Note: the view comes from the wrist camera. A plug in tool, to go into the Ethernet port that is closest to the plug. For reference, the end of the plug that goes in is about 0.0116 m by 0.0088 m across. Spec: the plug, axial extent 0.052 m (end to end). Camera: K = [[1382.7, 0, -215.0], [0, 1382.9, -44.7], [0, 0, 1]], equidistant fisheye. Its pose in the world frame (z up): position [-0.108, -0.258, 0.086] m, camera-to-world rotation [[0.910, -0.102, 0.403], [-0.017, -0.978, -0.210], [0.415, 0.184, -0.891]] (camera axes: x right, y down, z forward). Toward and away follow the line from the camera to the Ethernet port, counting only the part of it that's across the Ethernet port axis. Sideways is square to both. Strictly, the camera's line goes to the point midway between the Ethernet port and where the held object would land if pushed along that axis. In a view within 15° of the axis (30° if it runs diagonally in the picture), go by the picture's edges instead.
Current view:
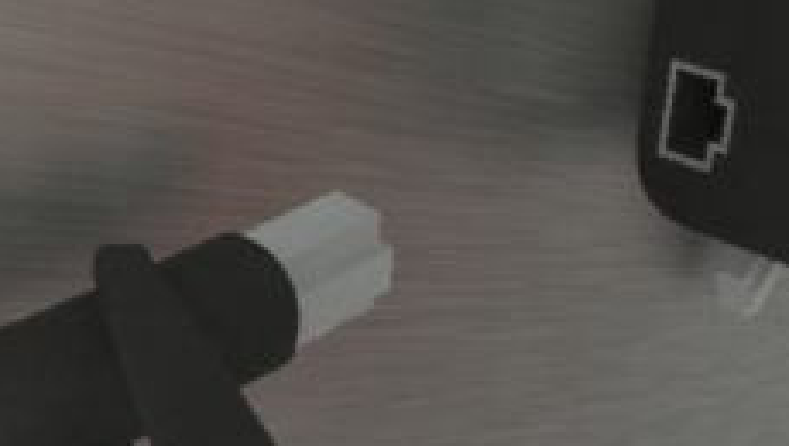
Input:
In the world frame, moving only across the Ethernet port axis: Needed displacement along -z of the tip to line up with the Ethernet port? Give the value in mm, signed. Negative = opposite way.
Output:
0.5
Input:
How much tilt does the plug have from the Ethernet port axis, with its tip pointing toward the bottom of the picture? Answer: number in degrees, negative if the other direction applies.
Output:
-6.3
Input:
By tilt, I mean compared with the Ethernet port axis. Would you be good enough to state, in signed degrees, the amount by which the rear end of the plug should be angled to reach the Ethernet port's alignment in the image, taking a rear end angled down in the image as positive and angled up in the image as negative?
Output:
-6.3°
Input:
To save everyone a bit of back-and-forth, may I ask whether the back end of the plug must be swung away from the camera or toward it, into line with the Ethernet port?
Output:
Toward
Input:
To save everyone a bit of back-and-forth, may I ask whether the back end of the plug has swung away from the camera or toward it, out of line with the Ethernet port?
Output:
Away
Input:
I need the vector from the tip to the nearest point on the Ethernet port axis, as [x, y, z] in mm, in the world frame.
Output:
[0.0, 0.5, -0.5]
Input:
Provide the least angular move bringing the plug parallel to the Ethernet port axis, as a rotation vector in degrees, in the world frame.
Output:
[0, 0, -8]
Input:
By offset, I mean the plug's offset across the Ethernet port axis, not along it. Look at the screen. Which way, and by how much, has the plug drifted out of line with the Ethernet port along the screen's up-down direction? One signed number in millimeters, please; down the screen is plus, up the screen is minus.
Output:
+0.7 mm
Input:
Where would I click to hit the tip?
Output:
[356, 248]
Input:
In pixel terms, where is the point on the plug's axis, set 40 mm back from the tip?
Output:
[51, 393]
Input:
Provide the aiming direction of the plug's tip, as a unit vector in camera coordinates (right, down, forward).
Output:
[0.90, -0.23, 0.37]
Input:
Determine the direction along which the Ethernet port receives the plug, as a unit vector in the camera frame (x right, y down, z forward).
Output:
[0.91, -0.10, 0.40]
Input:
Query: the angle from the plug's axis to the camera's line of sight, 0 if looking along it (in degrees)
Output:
50.3°
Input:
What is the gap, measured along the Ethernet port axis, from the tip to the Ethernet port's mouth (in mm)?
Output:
75.0 mm
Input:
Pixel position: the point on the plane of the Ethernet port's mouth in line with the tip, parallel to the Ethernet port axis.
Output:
[693, 120]
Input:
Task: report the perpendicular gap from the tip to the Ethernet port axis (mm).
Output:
0.8 mm
